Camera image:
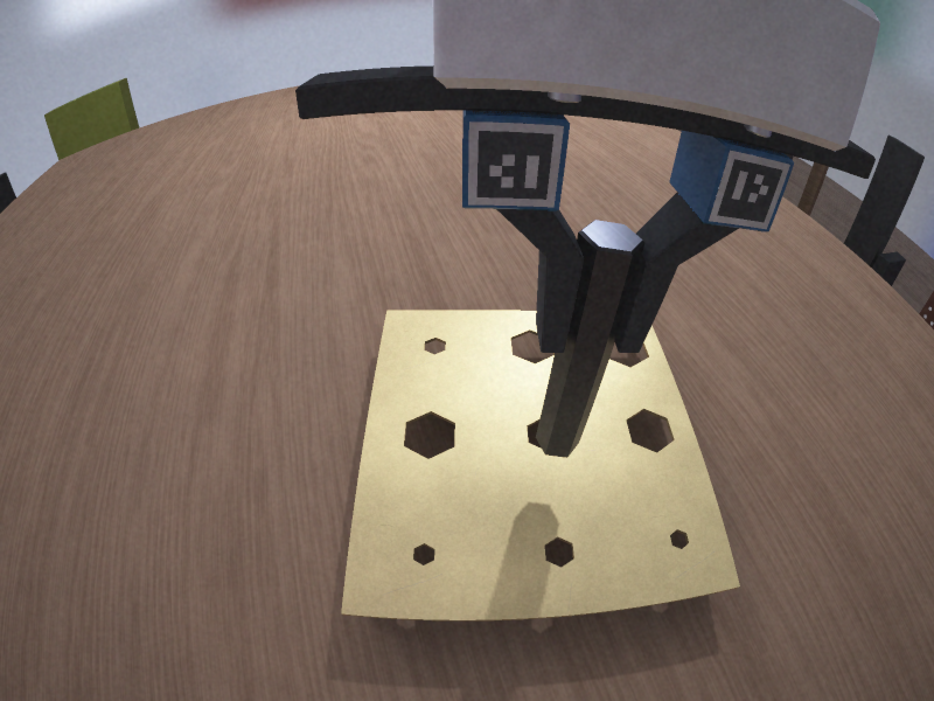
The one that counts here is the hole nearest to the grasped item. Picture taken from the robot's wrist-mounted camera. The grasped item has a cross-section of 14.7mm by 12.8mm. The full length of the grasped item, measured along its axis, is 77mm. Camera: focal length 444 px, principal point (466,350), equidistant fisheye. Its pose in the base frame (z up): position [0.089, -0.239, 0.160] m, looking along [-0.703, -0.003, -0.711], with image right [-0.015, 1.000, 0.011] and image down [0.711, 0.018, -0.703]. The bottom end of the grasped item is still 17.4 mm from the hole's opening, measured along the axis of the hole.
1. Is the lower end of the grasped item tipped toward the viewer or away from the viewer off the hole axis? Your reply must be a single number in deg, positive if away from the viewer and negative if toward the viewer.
0

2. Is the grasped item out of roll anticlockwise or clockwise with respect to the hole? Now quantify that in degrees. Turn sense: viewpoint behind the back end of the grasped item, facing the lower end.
20° anticlockwise

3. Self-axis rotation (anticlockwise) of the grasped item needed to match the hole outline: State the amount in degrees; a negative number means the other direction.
-20

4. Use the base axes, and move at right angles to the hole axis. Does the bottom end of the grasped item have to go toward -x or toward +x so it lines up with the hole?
-x

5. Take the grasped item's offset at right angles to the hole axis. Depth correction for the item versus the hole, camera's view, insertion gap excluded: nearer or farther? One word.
farther

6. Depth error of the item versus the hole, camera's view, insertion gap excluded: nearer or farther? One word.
nearer

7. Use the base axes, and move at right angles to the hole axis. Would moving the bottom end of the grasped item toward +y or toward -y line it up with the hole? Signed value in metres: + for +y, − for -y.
0.000

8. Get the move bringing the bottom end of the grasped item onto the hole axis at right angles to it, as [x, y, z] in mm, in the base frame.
[-14.7, -0.1, 0.0]

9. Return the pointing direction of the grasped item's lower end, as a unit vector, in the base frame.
[0.00, 0.00, -1.00]

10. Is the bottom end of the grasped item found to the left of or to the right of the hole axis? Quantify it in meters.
0.005 m right

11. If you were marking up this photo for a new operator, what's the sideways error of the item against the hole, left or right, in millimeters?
Right, 5 mm

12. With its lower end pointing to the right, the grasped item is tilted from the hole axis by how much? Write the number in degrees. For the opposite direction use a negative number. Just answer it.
0

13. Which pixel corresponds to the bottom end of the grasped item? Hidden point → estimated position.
(557,441)

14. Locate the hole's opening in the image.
(545,433)

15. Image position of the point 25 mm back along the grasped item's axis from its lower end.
(571,393)

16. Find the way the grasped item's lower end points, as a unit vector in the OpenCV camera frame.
[-0.01, 0.70, 0.71]

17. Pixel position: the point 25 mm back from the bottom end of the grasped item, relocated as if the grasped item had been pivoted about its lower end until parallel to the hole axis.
(571,393)

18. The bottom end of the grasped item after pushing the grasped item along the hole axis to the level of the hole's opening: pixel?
(548,467)

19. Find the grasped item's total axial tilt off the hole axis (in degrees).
0
